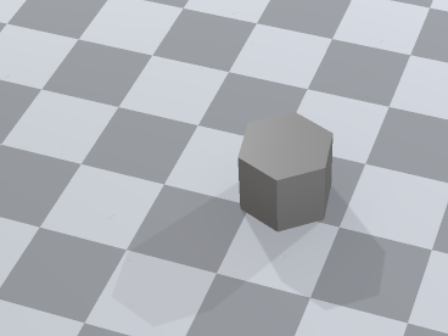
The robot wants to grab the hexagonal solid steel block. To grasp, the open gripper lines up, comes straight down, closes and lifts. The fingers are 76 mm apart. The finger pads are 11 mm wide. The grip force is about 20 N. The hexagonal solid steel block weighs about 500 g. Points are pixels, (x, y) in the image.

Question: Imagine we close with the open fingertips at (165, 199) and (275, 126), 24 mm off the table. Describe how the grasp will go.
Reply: A finger catches its edge, and pushes it aside.
